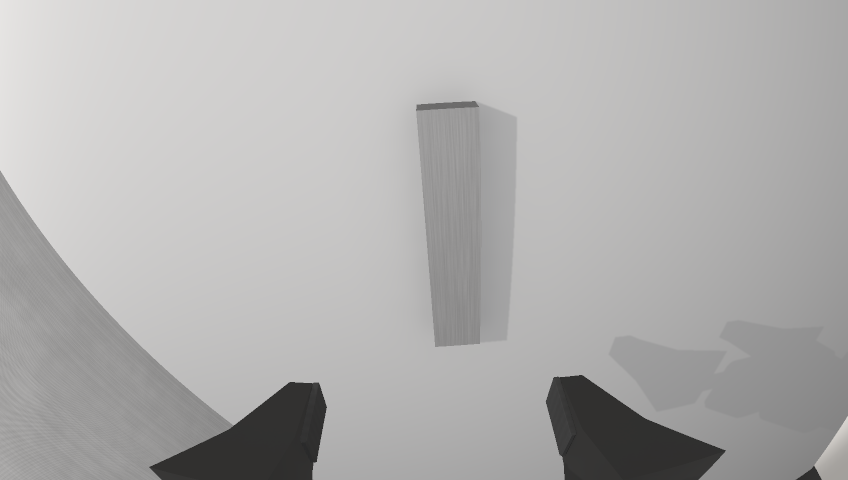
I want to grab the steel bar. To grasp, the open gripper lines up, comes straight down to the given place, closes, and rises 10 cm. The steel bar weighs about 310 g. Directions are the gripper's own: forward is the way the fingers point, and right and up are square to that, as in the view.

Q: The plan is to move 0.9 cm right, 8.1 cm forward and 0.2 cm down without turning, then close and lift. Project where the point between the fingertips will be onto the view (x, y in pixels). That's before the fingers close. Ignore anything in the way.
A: [451, 251]

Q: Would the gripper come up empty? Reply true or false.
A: true

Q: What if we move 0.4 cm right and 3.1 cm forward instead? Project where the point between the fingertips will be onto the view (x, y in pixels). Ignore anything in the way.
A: [444, 323]

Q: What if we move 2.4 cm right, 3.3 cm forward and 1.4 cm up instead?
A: [504, 287]

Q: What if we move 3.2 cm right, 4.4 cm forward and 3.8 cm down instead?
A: [507, 365]

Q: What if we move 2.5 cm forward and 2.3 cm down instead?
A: [434, 380]

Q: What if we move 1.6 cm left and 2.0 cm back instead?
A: [377, 454]

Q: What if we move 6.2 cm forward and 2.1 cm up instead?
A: [431, 228]

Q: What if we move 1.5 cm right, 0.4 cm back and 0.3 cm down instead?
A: [489, 408]

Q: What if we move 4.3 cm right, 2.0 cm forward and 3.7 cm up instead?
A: [583, 246]
